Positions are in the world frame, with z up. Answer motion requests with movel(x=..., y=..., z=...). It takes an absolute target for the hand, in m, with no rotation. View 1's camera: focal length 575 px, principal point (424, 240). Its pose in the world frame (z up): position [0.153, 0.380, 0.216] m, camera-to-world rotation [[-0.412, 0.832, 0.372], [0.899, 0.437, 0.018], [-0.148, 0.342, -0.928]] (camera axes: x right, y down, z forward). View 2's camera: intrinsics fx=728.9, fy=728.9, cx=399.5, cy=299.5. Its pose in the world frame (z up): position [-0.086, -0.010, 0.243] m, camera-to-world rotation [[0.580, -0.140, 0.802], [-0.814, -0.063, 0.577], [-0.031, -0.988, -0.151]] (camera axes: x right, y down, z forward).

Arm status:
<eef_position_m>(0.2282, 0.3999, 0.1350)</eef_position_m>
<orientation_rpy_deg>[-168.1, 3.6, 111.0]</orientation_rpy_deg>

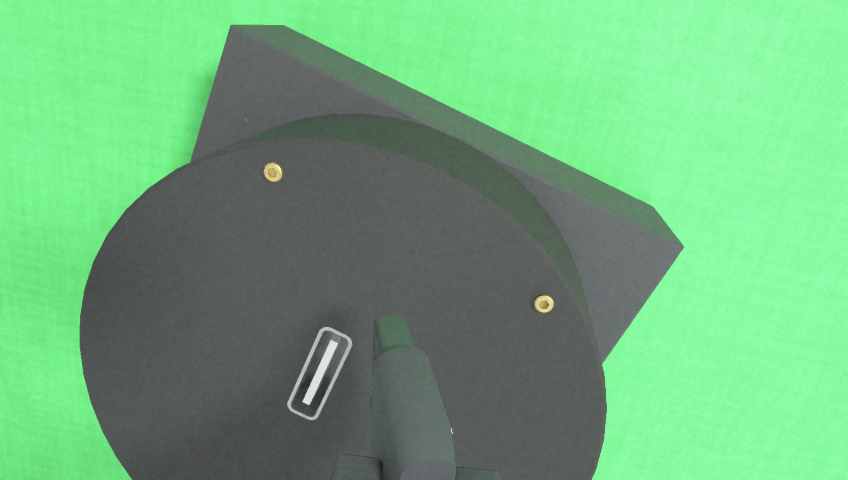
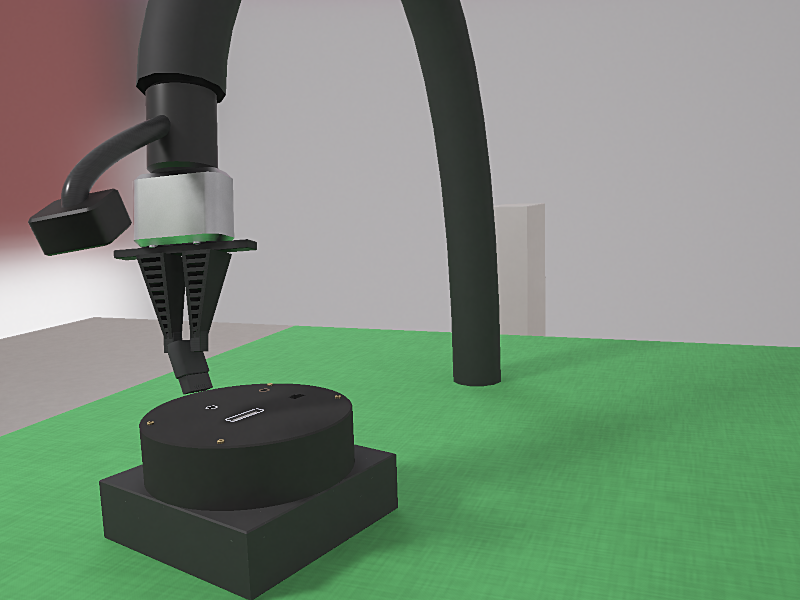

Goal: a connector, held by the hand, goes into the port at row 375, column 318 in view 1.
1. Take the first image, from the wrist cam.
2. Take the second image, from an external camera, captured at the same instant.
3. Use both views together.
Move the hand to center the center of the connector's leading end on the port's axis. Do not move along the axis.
movel(x=0.2559, y=0.3858, z=0.1350)

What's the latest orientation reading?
[-168.1, 3.6, 111.0]

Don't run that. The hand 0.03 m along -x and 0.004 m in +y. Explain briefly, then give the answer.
Now at (0.2282, 0.3999, 0.1350)
Move by (-0.0300, 0.0040, 0.0000)
x: 0.2282 - 0.0300 = 0.1982
y: 0.3999 + 0.0040 = 0.4039
z: 0.1350 + 0.0000 = 0.1350
Answer: movel(x=0.1982, y=0.4039, z=0.1350)
